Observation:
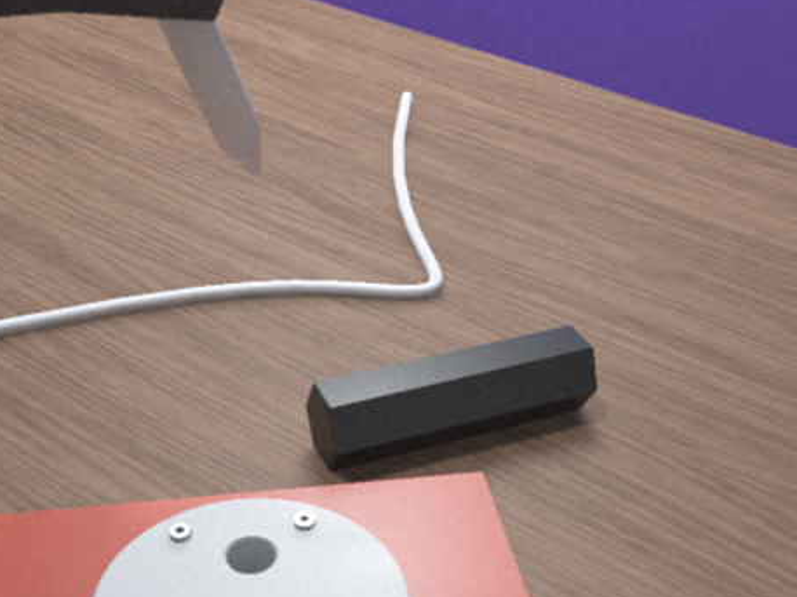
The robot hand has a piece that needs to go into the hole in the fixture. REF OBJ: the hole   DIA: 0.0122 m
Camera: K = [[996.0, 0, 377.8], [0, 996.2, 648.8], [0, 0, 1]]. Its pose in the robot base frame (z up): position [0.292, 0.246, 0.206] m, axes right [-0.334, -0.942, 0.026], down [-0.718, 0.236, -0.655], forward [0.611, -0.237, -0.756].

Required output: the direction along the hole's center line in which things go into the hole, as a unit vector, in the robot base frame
[0.00, 0.00, -1.00]
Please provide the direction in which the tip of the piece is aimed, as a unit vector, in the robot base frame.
[0.01, -0.36, -0.93]
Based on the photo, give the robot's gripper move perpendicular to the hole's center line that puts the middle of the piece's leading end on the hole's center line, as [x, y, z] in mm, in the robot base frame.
[-3.6, 8.4, 0.0]
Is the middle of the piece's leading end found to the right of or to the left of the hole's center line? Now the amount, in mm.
right, 7 mm
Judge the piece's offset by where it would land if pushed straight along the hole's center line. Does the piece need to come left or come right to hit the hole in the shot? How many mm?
Left, 7 mm
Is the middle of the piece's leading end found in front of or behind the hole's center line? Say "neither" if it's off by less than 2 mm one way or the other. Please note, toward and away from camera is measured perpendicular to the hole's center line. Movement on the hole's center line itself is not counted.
behind
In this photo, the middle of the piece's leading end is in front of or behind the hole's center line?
behind
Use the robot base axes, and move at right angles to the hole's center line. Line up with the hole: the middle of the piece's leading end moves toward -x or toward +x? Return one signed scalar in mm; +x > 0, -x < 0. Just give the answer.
-4
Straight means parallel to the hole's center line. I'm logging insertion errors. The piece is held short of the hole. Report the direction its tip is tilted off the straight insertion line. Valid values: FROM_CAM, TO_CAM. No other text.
FROM_CAM
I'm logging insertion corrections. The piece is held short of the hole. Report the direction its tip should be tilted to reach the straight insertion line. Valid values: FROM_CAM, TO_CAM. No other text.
TO_CAM
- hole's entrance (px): (250, 554)
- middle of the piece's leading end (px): (256, 173)
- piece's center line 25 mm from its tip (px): (191, 32)
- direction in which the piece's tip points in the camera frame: [0.31, 0.52, 0.80]
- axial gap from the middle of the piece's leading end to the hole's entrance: 88 mm
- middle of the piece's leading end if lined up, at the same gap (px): (215, 187)
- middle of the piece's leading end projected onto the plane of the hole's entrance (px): (280, 537)
